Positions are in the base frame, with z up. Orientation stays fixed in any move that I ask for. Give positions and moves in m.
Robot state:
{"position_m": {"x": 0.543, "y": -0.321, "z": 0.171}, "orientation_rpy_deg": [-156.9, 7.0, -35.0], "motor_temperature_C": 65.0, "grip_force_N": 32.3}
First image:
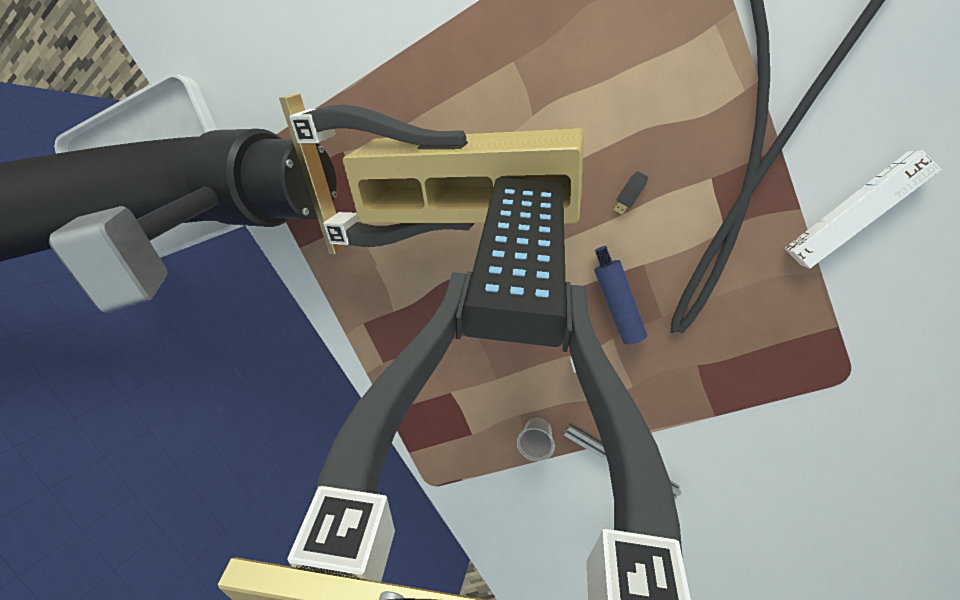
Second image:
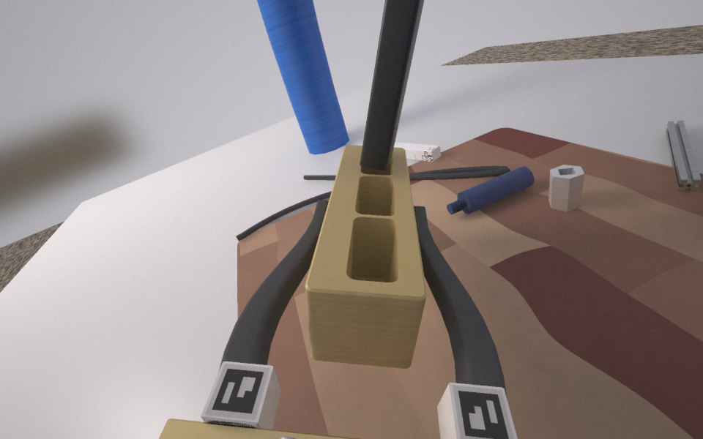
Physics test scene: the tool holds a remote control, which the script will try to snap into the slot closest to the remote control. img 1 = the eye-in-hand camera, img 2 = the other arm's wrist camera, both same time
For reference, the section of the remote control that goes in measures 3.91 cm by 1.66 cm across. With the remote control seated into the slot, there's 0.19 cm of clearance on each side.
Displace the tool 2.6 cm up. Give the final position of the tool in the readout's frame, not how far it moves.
{"x": 0.543, "y": -0.321, "z": 0.197}

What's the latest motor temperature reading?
65.0 C
